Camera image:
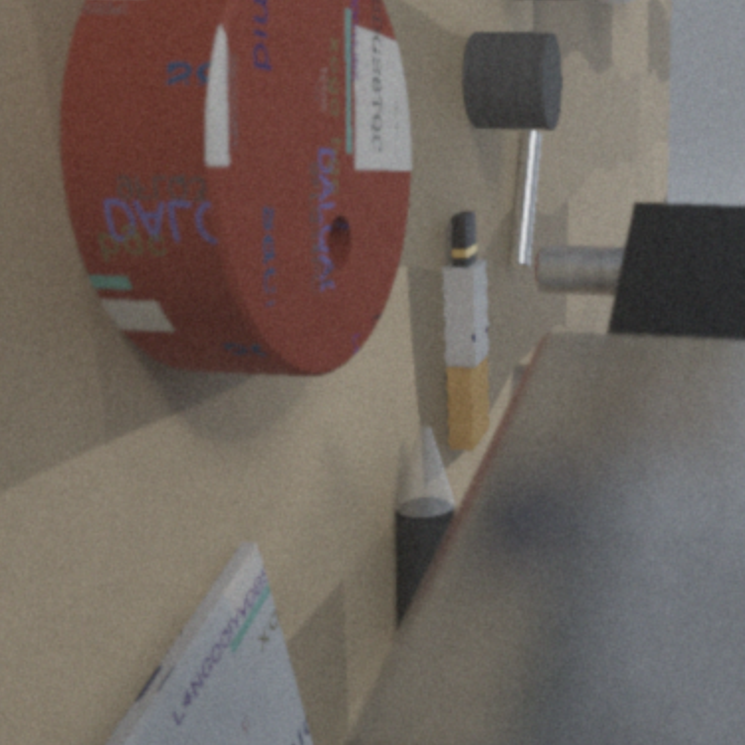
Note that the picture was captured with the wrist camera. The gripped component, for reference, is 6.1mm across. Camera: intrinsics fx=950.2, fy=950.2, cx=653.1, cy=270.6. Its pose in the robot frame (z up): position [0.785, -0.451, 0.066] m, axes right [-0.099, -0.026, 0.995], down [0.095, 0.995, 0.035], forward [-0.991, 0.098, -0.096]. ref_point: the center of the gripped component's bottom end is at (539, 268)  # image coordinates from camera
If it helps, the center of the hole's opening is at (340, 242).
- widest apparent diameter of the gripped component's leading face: 49 px
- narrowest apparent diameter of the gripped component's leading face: 10 px
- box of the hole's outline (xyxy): [327, 214, 351, 269]
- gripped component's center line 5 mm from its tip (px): (579, 270)
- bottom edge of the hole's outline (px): (339, 269)
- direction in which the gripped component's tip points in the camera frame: [-1.00, -0.04, 0.09]
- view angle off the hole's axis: 66 degrees
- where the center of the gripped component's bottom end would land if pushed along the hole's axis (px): (346, 261)
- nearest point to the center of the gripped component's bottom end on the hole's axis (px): (536, 248)
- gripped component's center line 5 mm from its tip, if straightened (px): (579, 269)
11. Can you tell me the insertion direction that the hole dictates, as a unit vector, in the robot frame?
[0.00, 0.00, -1.00]
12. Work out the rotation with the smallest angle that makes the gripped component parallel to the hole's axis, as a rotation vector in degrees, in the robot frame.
[1, 0, 0]
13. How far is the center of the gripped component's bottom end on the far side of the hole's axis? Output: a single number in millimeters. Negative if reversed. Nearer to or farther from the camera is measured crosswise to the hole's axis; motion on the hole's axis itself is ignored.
2.3
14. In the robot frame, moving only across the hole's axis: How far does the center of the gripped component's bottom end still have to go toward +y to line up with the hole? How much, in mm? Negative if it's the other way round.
-2.6
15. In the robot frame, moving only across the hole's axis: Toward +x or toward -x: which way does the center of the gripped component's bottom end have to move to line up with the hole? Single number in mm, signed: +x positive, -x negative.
2.0
